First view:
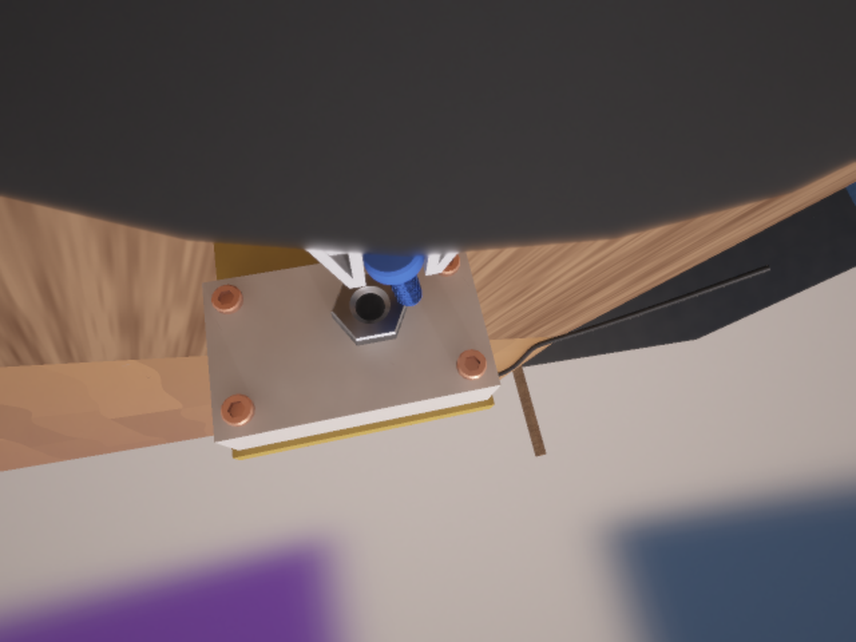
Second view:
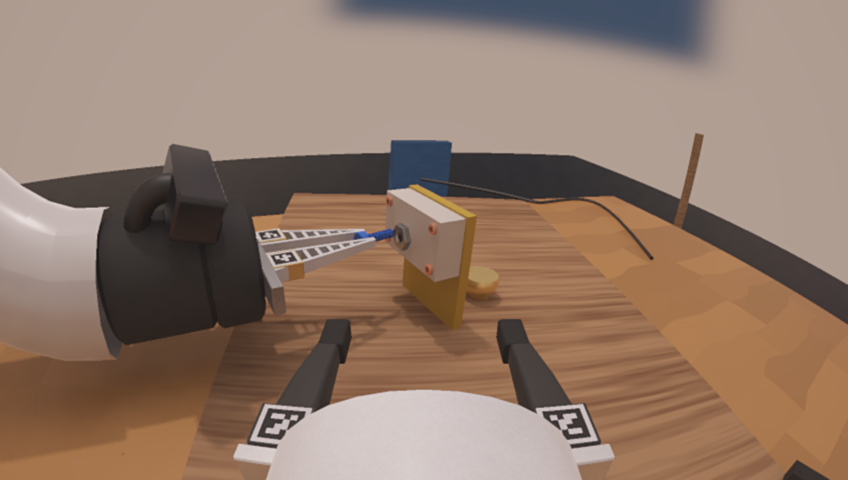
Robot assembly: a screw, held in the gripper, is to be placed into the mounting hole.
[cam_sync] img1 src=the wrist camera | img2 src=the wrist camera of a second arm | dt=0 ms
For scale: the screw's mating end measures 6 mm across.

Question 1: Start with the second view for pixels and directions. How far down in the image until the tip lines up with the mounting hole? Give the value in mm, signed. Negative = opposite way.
3.5
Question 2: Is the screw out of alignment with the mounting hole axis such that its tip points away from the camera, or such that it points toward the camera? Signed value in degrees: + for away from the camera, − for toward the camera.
9
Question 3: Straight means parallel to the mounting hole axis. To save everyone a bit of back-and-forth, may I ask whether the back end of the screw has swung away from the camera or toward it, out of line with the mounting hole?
Toward
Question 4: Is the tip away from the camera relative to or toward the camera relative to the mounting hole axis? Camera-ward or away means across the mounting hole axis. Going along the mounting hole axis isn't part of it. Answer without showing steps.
Away
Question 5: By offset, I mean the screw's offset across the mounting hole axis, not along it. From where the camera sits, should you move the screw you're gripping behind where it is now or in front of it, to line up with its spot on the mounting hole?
In front
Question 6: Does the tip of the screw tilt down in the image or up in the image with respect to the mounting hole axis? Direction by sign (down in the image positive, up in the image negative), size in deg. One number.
-4
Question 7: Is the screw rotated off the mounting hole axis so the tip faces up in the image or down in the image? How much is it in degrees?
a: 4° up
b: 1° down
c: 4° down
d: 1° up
a
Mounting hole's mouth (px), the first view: (370, 304)
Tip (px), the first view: (409, 294)
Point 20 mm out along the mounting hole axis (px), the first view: (365, 265)
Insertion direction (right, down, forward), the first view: [-0.05, 0.33, 0.94]
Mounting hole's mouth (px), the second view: (398, 237)
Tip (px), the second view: (391, 233)
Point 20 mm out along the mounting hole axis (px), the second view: (369, 242)
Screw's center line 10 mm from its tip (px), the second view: (378, 236)
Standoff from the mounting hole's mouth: 0.6 mm
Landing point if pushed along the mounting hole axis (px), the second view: (391, 232)
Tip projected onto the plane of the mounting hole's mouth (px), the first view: (409, 295)
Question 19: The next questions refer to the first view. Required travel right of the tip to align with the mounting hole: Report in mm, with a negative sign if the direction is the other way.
-8.8
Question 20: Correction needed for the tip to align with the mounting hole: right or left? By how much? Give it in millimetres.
Left, 8.8 mm
